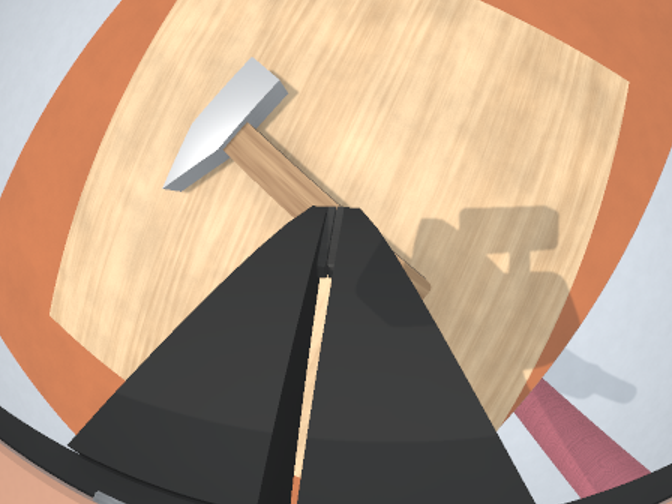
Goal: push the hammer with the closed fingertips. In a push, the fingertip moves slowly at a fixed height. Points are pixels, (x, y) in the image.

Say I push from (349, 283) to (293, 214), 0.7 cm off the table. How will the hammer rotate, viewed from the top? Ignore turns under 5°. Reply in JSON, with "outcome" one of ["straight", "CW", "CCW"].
{"outcome": "straight"}
